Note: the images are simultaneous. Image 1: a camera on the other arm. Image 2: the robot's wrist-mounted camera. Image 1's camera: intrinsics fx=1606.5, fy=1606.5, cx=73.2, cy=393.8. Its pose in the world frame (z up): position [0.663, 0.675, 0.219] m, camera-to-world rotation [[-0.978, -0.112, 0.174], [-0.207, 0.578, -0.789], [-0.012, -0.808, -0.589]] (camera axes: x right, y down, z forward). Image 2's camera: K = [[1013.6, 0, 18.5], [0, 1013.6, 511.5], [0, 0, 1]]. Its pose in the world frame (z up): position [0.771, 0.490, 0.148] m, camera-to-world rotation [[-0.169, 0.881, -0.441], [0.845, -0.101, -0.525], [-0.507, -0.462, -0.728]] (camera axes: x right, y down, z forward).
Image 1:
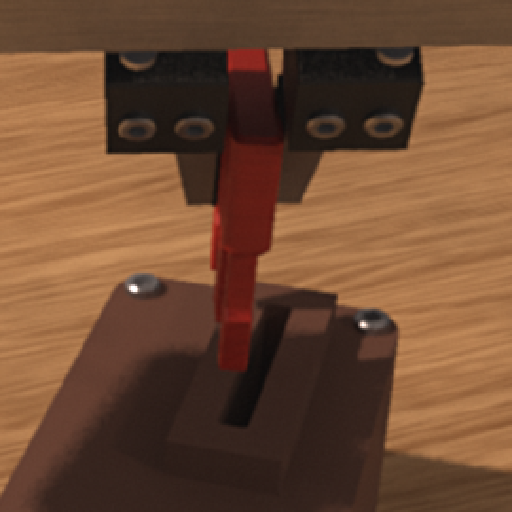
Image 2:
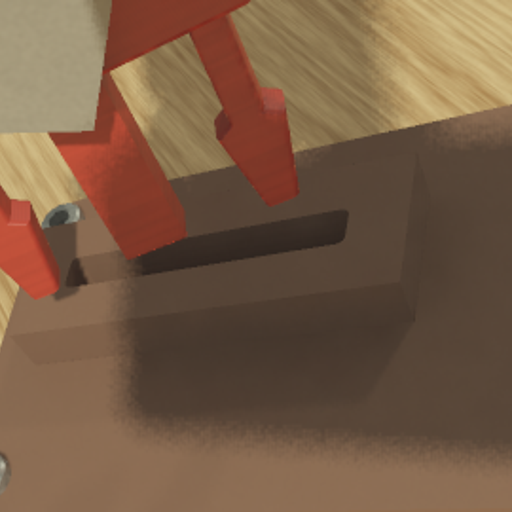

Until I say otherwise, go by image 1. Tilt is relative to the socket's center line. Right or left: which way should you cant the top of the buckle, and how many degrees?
Left, 2 degrees
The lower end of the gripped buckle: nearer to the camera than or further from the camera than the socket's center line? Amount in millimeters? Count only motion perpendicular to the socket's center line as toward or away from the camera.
1 mm further
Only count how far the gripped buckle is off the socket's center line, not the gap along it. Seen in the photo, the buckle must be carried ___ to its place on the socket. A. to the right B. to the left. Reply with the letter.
A
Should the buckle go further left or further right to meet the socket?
right
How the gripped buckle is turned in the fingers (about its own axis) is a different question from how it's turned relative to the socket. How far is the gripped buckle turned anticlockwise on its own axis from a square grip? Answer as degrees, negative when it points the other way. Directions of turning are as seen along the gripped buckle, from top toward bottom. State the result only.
0
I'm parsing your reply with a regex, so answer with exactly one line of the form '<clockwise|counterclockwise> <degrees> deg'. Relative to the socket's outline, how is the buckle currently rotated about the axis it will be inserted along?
counterclockwise 16 deg
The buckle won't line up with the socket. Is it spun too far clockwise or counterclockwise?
It's spun 16° too far counterclockwise.
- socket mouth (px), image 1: (257, 362)
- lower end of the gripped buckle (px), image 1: (227, 312)
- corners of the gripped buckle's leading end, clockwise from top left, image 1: (209, 260), (235, 261), (246, 370), (218, 369)
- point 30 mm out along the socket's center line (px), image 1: (267, 212)
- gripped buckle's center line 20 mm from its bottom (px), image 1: (237, 211)
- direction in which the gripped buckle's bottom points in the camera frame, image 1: [-0.02, 0.80, 0.60]
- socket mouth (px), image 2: (195, 251)
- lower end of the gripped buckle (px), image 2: (157, 238)
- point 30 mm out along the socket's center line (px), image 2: (88, 67)
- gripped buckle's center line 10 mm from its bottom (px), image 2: (121, 176)
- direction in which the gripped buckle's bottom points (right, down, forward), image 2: [0.50, 0.49, 0.71]
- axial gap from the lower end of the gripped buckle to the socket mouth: 9 mm
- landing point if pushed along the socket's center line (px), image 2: (187, 287)
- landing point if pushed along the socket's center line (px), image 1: (225, 357)
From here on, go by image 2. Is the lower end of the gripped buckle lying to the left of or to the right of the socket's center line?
left
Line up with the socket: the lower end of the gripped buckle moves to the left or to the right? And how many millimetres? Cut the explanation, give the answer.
3 mm right
